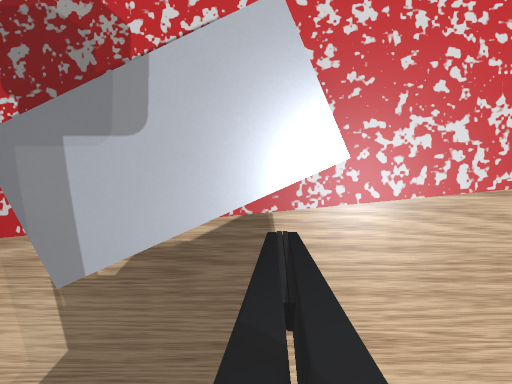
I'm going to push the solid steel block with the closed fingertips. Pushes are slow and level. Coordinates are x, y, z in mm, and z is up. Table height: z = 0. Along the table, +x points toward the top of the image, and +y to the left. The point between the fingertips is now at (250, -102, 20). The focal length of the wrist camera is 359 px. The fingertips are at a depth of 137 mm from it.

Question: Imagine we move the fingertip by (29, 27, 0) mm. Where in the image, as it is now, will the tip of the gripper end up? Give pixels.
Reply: (208, 169)

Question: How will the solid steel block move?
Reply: It slides along with almost no turn.
